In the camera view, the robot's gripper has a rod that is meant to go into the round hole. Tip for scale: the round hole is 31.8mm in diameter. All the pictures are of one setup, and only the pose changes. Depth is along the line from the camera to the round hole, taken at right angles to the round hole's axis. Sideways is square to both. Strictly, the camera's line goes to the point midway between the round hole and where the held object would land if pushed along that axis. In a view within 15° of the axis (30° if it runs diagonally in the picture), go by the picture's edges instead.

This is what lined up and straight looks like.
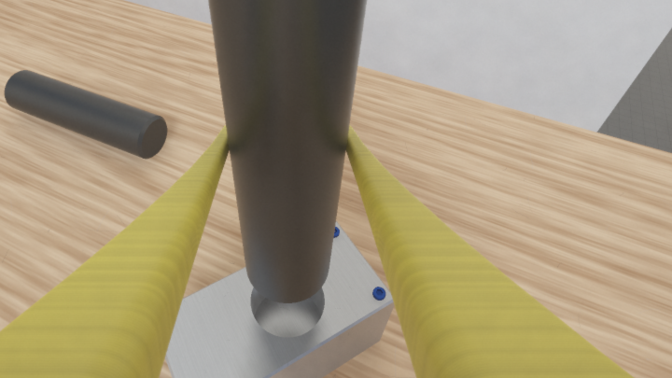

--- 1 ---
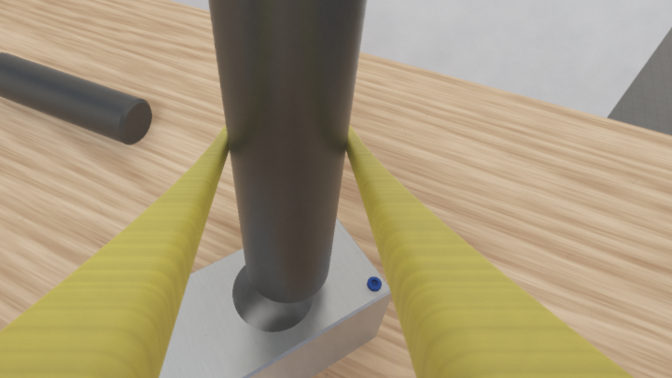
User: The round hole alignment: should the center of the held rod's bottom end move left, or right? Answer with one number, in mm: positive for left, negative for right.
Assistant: 5.7
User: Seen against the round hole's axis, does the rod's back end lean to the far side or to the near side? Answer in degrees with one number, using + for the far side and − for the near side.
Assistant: 0
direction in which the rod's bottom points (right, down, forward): [0.00, 0.69, 0.72]
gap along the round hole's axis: 10.5 mm

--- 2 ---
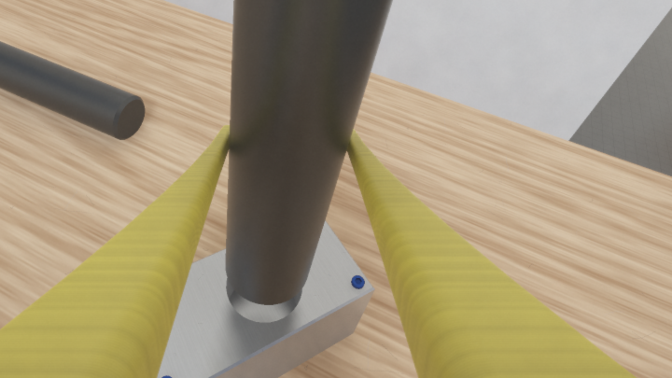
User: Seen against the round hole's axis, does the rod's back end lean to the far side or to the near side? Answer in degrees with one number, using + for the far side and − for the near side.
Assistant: 0
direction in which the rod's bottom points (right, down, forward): [-0.11, 0.70, 0.71]
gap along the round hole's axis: 20.7 mm

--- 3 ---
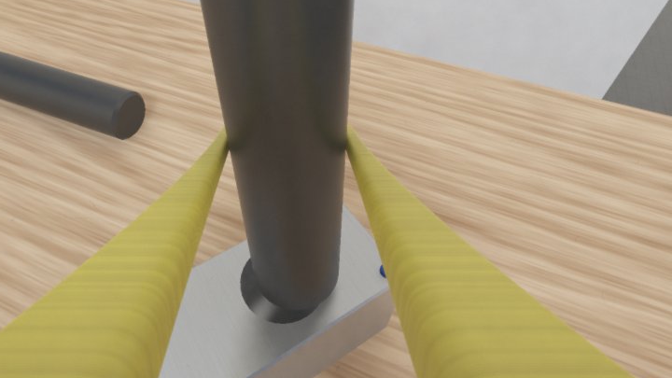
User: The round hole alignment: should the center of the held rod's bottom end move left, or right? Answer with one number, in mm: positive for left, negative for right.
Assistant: 5.1
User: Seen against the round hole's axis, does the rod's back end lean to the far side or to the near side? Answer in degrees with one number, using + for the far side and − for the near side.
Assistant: 3
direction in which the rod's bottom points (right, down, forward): [0.05, 0.72, 0.69]
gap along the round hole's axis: 1.6 mm

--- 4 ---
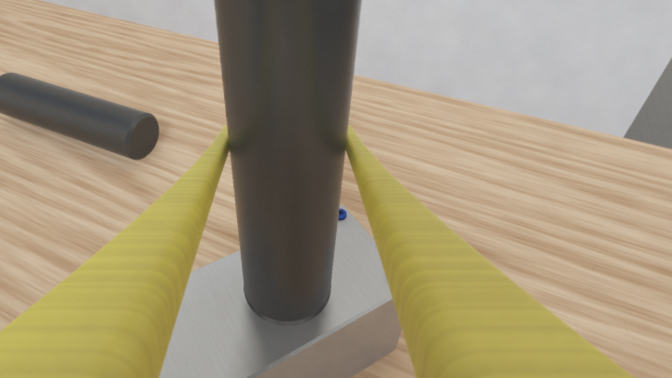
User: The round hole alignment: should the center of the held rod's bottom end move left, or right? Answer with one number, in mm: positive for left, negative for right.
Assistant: 0.0
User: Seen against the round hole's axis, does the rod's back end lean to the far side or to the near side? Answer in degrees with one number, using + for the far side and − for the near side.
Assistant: 0
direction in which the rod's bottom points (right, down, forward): [0.00, 0.78, 0.63]
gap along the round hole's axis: 0.2 mm

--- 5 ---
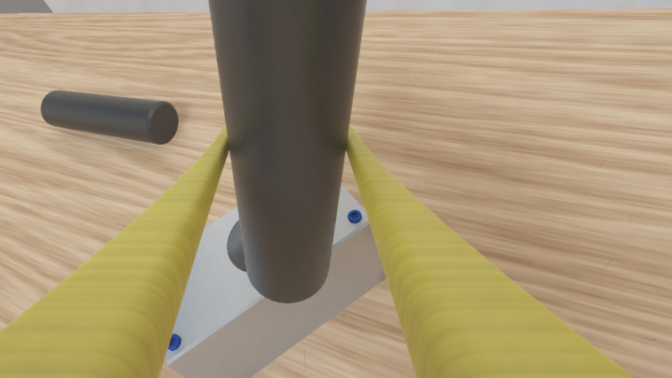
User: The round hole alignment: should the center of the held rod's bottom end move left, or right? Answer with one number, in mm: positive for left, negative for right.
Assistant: 2.5
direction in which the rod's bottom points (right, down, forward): [0.00, 0.69, 0.72]
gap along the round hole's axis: 4.1 mm
